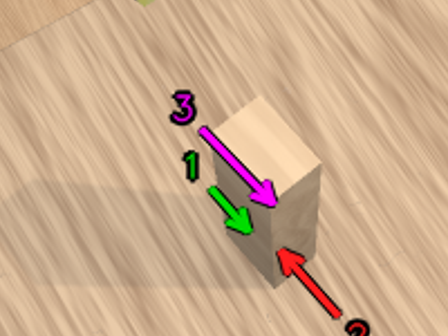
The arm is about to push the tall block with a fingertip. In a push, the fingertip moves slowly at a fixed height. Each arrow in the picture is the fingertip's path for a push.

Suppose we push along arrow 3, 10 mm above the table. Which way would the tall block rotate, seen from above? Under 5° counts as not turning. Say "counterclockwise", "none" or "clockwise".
clockwise
